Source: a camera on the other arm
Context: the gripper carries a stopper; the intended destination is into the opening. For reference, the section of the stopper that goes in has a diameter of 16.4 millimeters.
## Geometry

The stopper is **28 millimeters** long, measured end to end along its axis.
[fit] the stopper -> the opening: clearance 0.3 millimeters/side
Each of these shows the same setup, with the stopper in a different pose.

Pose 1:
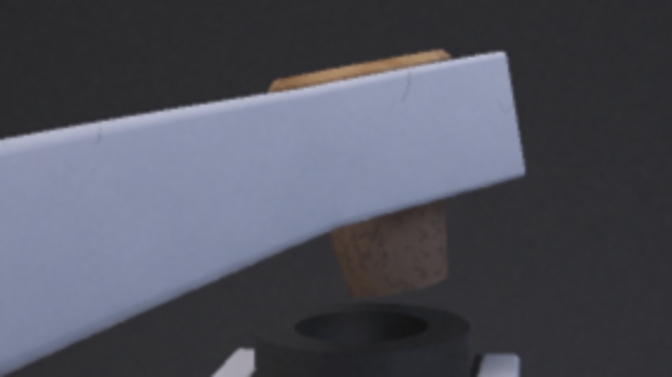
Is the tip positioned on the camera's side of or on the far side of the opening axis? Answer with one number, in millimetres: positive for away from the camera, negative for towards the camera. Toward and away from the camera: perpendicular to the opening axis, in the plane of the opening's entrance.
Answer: 2.9
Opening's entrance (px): [361, 325]
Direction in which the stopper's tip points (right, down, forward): [0.15, 0.96, 0.23]

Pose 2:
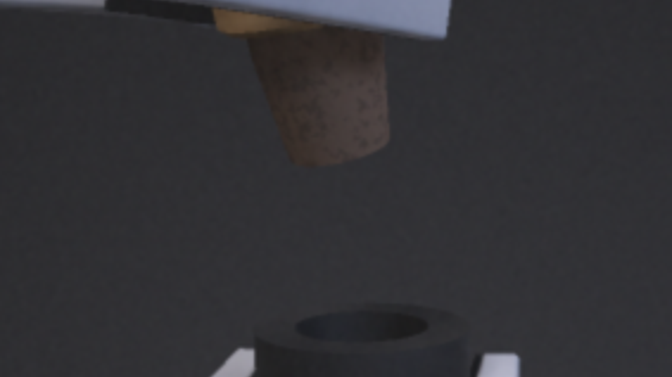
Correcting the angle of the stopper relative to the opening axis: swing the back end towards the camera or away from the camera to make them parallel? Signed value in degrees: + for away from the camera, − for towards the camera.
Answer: 12
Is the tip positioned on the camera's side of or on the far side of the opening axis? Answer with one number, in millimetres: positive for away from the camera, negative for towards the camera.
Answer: 5.0
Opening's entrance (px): [361, 325]
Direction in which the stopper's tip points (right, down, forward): [0.13, 0.89, 0.44]

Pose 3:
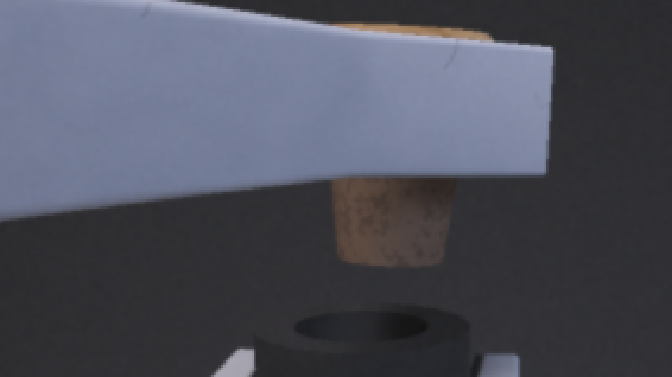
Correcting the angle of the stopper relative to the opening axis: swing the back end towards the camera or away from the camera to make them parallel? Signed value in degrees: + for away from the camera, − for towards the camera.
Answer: -2
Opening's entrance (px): [361, 325]
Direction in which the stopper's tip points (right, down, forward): [-0.07, 0.98, 0.16]

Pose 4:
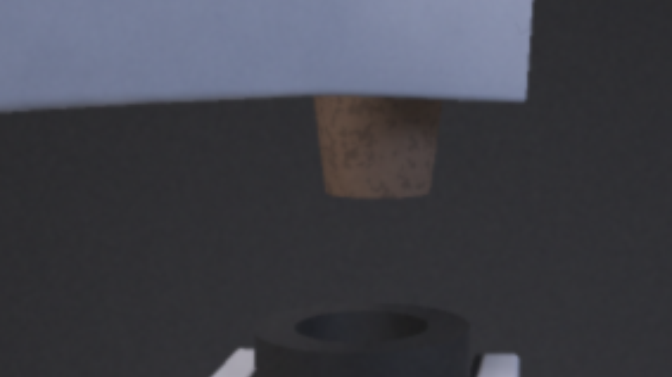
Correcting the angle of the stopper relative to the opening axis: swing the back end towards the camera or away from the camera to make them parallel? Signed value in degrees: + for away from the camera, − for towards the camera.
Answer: 0
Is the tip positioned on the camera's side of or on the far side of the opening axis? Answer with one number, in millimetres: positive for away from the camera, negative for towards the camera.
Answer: 1.4
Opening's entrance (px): [361, 325]
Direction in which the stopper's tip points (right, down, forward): [-0.03, 0.98, 0.21]

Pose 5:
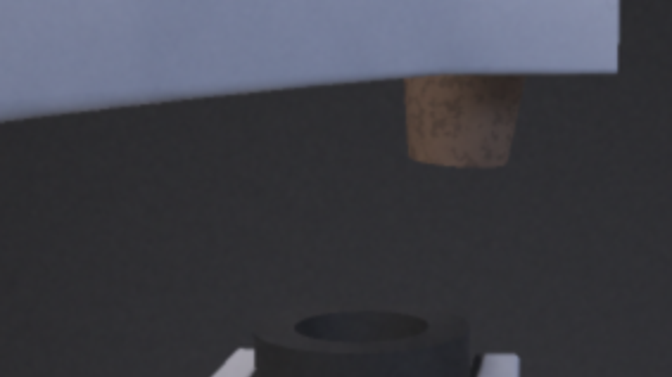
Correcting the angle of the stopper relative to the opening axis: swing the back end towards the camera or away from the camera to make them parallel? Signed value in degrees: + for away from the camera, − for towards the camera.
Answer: 3
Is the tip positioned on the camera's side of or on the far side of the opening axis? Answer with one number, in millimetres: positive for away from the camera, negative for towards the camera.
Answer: 10.1
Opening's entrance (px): [361, 325]
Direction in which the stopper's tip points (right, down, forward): [-0.10, 0.96, 0.26]

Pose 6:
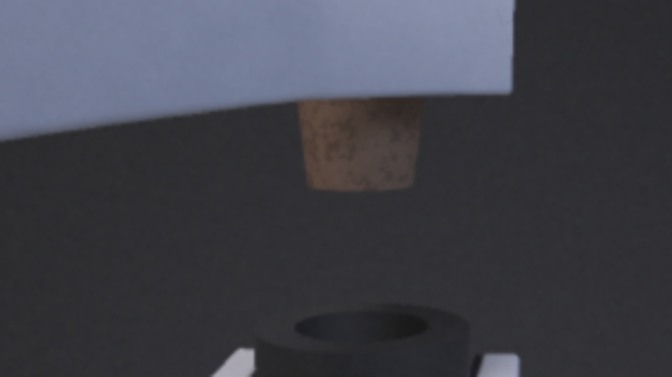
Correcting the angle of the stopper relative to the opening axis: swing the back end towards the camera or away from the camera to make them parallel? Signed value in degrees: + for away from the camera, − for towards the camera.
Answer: 0
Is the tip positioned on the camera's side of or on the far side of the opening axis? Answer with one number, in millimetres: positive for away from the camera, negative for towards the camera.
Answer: 0.0
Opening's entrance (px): [361, 325]
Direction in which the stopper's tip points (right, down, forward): [-0.03, 0.98, 0.21]

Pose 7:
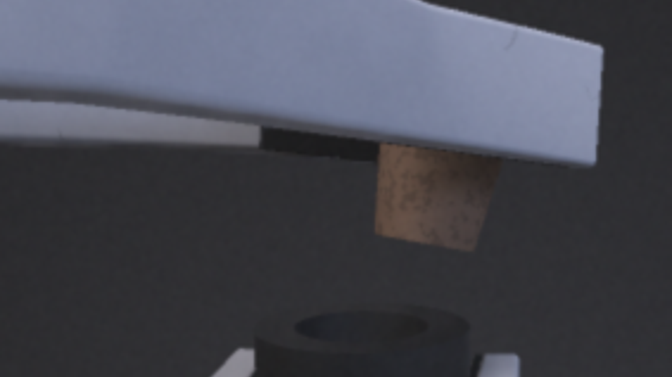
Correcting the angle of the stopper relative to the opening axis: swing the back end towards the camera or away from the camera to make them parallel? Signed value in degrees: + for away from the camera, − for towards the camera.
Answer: -9
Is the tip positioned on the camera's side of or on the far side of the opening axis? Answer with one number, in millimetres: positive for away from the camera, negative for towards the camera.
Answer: 5.3
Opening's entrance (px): [361, 325]
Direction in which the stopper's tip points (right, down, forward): [-0.18, 0.98, 0.02]

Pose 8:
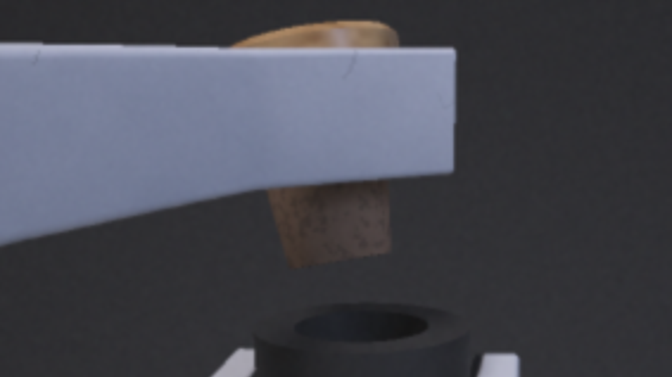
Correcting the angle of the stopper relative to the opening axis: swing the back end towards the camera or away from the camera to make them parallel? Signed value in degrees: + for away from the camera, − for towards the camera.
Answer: -10
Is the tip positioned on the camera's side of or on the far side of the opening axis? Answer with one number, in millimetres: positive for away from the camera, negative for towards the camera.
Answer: 1.9
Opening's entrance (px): [361, 325]
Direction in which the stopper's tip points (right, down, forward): [0.16, 0.98, 0.07]
